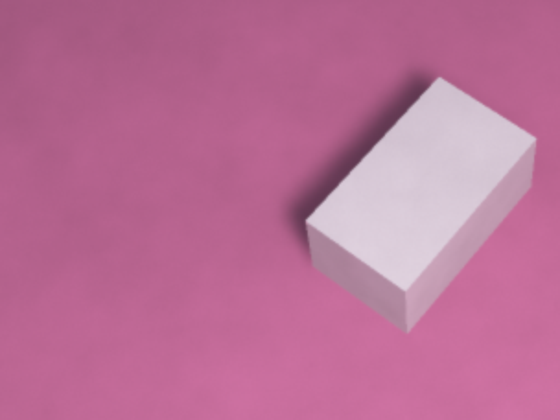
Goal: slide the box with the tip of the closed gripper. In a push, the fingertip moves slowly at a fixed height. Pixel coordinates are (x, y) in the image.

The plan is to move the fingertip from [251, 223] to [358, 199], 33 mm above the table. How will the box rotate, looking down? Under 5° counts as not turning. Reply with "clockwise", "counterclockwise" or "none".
counterclockwise
